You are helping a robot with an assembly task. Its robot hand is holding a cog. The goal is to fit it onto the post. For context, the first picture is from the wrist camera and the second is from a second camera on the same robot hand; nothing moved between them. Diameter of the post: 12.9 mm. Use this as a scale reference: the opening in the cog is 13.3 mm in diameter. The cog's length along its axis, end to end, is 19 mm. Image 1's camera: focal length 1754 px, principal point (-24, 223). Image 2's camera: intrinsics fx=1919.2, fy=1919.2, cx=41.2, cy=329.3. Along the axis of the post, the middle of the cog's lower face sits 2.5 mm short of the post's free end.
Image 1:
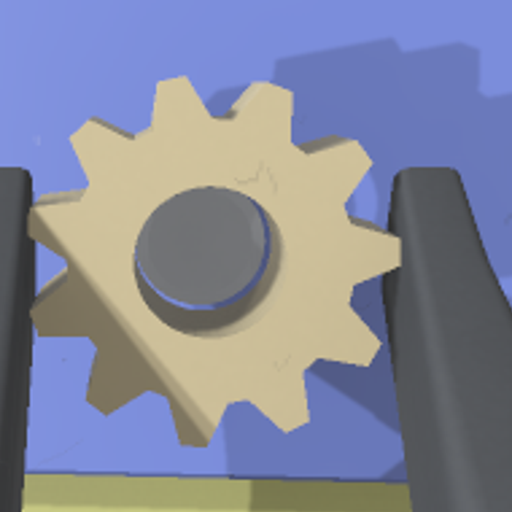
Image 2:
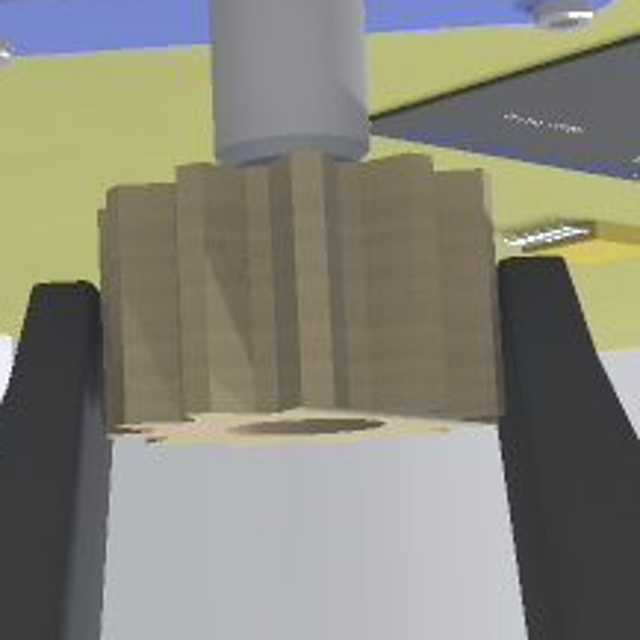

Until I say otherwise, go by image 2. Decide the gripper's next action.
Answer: It's lined up and straight, so slide it straight on.
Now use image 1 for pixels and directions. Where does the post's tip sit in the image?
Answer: (200, 241)
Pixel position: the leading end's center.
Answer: (202, 242)
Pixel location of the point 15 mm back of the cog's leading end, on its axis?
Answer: (208, 257)
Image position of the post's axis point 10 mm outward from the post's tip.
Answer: (204, 250)
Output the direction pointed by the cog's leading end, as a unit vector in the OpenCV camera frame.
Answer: [0.09, -0.08, 0.99]
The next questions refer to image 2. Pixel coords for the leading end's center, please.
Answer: (292, 197)
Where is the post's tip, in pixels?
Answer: (292, 168)
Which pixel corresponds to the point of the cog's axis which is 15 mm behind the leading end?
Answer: (301, 376)
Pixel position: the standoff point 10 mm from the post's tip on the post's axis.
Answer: (298, 286)
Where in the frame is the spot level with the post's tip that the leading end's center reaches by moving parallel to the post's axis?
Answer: (291, 168)
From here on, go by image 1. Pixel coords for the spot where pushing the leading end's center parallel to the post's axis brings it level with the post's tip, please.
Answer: (201, 240)
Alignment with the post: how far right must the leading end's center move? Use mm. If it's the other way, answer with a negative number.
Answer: -0.1
